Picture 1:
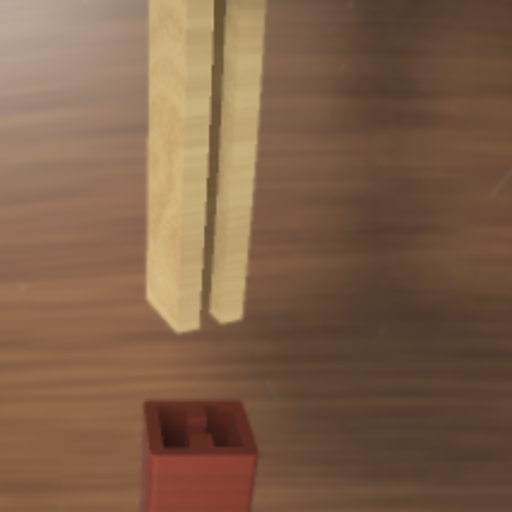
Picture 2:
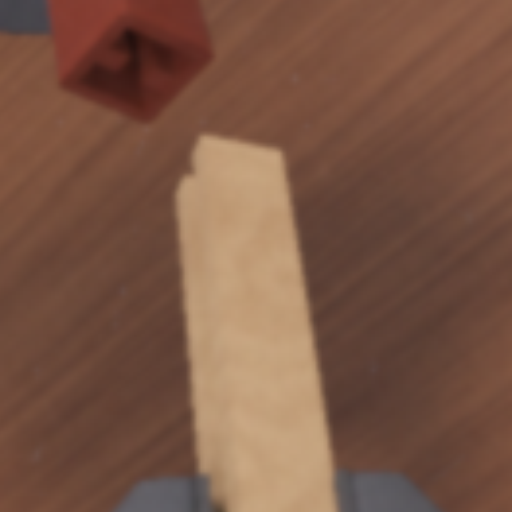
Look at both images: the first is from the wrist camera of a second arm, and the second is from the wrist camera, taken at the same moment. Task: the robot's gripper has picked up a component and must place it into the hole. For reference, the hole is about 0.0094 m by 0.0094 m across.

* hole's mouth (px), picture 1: (199, 426)
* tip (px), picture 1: (193, 308)
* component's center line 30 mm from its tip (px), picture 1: (203, 74)
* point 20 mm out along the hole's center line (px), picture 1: (210, 270)
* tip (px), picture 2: (228, 173)
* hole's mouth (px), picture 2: (136, 70)
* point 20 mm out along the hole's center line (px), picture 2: (163, 205)
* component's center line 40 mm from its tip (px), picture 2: (264, 477)
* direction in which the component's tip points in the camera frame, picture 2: [-0.03, -0.80, 0.60]
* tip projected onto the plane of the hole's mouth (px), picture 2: (211, 103)
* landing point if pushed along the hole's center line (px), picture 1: (188, 384)
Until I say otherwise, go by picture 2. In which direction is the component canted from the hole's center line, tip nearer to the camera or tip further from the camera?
further
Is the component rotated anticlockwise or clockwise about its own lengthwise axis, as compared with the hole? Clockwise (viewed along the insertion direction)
anticlockwise
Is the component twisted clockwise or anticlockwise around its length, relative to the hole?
anticlockwise
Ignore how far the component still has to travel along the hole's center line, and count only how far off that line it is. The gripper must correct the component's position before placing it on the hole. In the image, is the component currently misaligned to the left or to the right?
To the right
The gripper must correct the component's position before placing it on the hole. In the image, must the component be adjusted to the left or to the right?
To the left
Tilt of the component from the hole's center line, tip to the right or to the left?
right
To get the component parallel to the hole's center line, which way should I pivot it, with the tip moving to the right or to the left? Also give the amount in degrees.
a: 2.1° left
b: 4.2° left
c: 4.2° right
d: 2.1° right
b
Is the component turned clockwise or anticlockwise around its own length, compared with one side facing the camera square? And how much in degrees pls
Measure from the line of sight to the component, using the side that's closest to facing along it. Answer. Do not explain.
clockwise, 23.9°
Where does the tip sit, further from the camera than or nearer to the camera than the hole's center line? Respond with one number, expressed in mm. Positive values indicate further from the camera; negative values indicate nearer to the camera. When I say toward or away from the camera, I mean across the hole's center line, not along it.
8
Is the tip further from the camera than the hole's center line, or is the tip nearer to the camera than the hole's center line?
further
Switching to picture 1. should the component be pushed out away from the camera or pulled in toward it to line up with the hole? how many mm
pulled in toward the camera, 10 mm
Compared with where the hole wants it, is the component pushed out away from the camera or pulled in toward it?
Pushed out
